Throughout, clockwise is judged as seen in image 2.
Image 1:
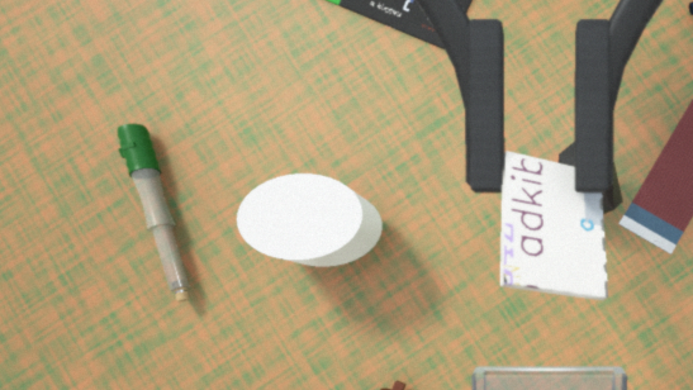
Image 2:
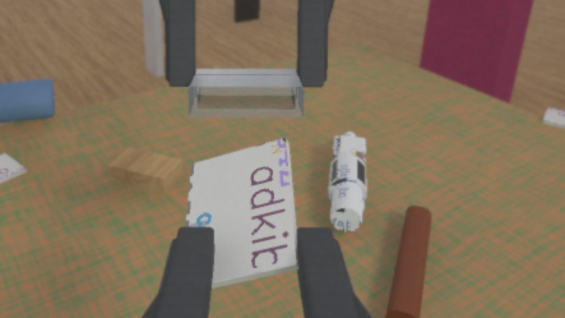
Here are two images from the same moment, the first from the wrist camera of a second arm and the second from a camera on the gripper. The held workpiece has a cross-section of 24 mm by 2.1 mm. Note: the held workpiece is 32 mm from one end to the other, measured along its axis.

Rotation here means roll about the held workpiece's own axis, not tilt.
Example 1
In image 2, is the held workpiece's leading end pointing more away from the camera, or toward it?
away
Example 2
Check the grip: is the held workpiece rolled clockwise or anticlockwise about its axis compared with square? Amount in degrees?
anticlockwise, 22°
